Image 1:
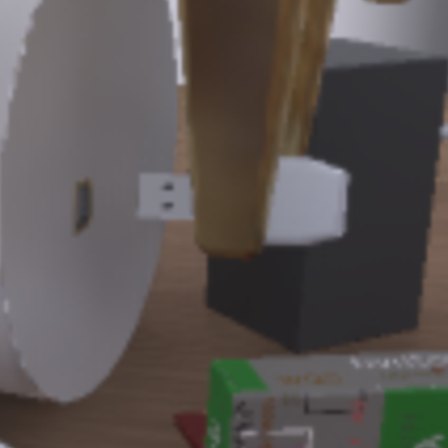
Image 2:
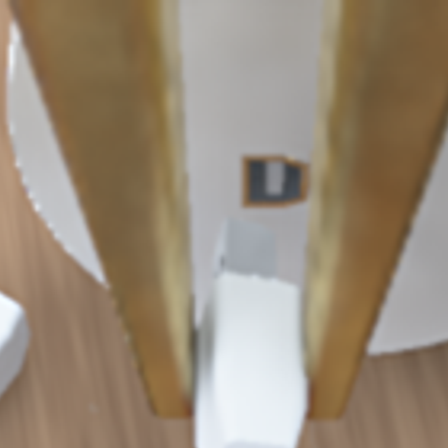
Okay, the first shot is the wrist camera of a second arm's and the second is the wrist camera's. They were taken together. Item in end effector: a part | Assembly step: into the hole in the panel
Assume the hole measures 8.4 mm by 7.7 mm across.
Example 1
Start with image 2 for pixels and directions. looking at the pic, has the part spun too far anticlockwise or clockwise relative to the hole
clockwise
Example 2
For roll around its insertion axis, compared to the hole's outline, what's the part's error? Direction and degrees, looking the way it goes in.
Clockwise 13.7°
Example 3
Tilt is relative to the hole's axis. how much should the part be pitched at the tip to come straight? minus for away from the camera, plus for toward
+3.1°
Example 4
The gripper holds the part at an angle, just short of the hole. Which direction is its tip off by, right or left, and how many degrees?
Left, 1.9 degrees
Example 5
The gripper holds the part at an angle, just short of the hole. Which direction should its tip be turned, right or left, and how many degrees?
Right, 1.9 degrees
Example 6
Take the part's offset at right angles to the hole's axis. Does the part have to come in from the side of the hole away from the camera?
No
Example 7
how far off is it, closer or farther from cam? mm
closer, 4.6 mm
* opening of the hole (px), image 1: (83, 205)
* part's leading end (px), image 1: (143, 195)
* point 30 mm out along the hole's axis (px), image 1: (234, 223)
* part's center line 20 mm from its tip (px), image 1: (251, 200)
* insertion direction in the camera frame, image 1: [-0.90, -0.16, 0.40]
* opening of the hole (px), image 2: (275, 182)
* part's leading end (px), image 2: (244, 241)
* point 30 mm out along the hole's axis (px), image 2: (274, 363)
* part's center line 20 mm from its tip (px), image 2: (248, 363)
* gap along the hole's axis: 13.9 mm
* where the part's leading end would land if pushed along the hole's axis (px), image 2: (245, 158)
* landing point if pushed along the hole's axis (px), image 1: (74, 187)
